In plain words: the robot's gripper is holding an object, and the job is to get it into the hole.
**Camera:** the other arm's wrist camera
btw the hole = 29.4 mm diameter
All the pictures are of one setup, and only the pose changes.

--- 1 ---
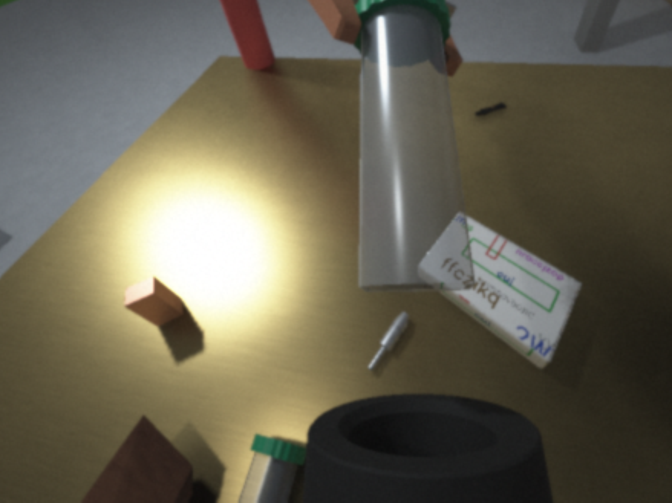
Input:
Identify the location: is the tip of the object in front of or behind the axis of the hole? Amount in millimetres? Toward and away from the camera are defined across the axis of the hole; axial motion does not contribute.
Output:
Behind, 0.6 mm
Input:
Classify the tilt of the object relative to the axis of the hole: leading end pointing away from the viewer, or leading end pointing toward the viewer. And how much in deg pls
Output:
0°
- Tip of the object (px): x=416, y=290

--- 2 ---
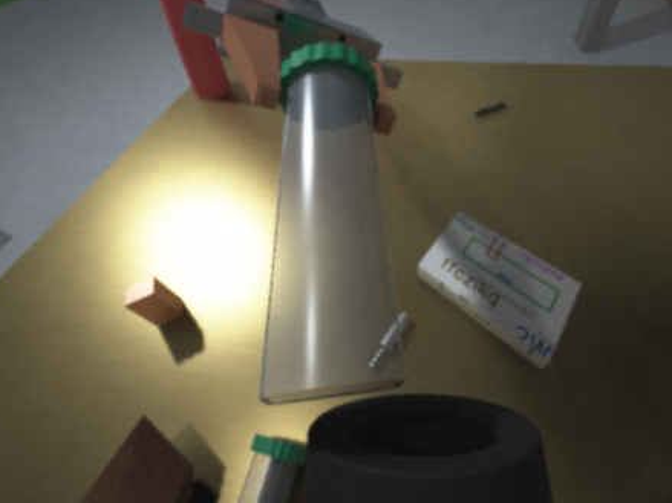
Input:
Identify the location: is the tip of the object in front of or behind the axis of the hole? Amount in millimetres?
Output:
In front, 8.6 mm
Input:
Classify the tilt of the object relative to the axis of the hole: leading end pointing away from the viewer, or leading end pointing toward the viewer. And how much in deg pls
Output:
Toward, 12°
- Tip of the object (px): x=335, y=395

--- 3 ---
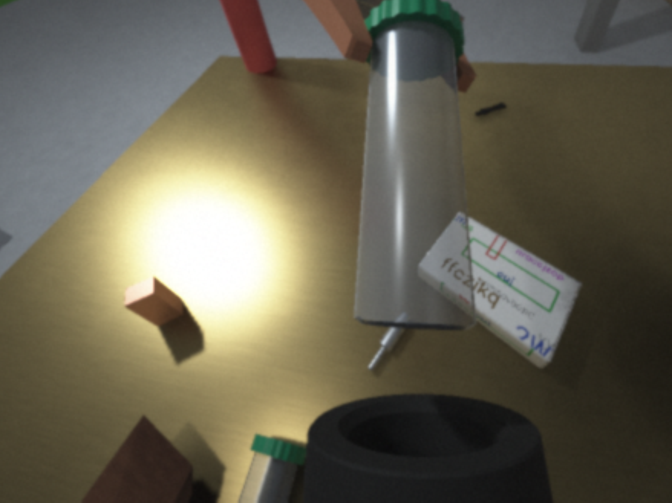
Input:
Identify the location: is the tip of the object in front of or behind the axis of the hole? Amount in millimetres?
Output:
In front, 0.1 mm
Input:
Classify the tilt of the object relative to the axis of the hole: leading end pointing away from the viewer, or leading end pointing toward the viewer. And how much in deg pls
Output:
Toward, 1°
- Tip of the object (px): x=414, y=325

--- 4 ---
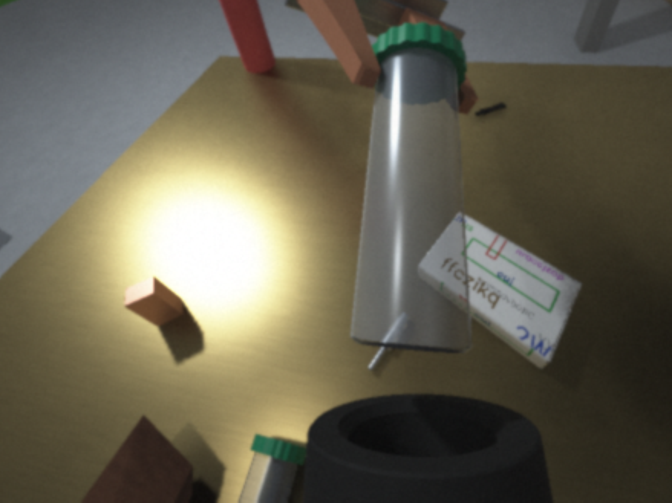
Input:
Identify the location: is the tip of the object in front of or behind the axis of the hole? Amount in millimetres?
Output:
Behind, 2.3 mm
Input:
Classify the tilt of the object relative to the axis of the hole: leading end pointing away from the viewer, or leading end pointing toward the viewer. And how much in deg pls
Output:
Toward, 4°
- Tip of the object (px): x=409, y=347

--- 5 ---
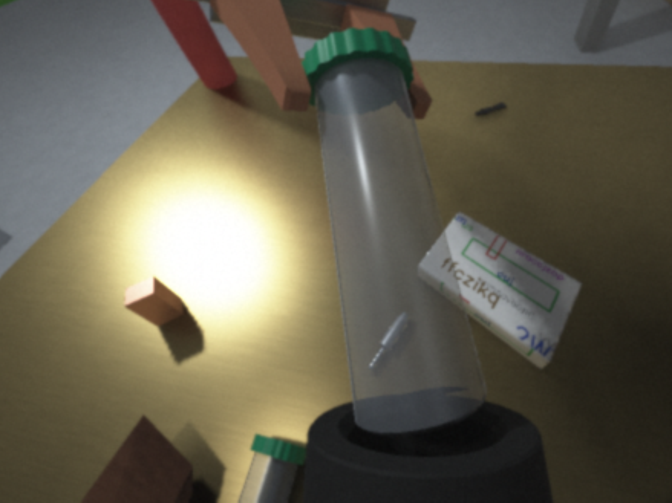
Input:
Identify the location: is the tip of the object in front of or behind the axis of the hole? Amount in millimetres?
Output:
In front, 0.3 mm
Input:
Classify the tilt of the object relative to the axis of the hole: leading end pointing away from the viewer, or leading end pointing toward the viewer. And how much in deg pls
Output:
Away, 2°
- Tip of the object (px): x=422, y=408
